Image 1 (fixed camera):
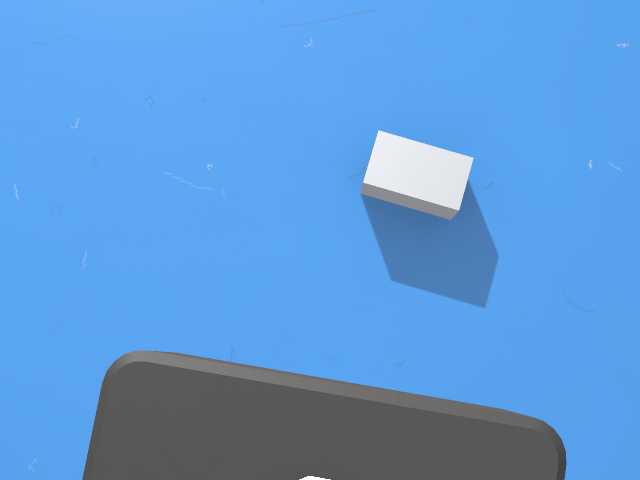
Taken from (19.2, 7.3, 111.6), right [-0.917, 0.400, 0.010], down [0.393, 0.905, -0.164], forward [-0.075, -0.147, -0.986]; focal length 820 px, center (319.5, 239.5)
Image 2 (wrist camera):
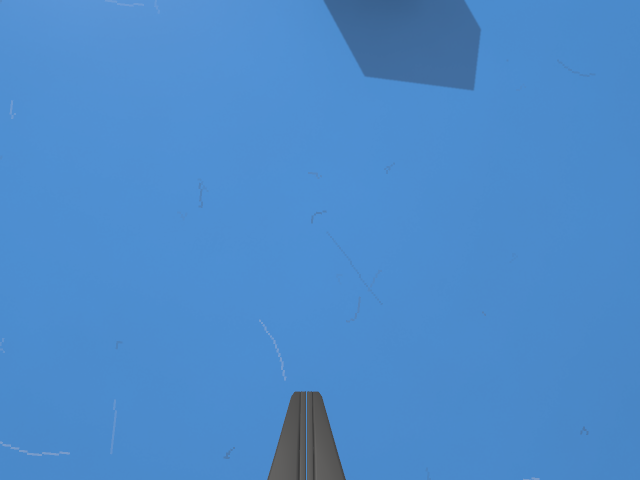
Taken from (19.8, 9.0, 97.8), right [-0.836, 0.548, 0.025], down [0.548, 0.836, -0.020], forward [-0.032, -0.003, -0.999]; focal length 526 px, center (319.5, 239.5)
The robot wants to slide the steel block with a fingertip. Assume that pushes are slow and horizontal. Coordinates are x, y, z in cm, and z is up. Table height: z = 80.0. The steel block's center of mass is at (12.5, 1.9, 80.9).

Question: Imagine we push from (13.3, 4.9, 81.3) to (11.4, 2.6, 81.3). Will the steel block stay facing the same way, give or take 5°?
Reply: No
